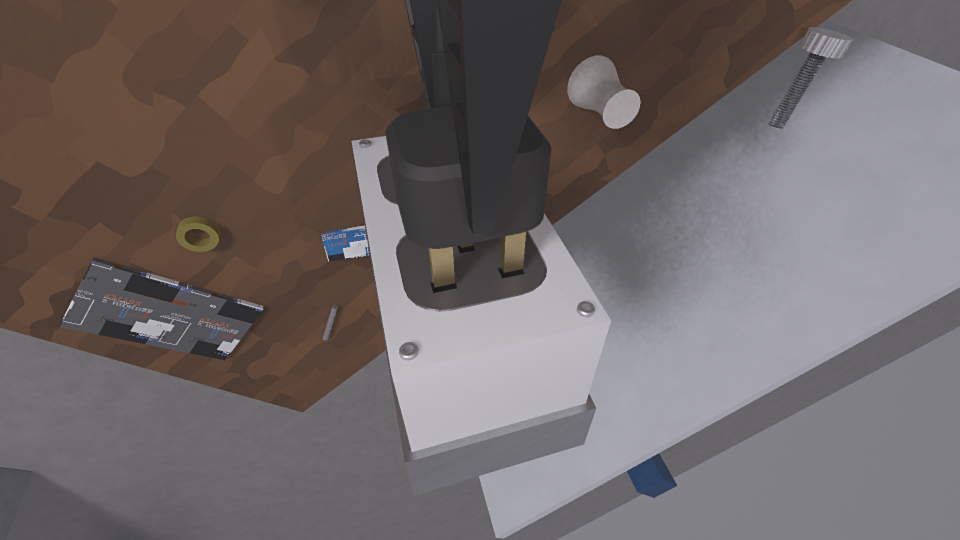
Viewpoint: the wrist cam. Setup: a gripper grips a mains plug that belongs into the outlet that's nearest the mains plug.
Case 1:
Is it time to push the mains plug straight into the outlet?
Yes. It's lined up and straight, so slide it straight in.
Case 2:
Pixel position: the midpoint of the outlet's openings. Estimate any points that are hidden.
(469, 257)
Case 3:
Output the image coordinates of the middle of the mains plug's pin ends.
(470, 254)
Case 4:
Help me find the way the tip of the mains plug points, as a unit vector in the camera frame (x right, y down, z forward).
[0.00, 0.71, 0.70]
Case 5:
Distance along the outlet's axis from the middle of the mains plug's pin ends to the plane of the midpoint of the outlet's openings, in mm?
1 mm
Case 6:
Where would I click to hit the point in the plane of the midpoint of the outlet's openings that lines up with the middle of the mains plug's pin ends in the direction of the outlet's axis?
(470, 257)
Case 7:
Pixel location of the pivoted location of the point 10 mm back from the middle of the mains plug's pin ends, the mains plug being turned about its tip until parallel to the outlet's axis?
(469, 231)
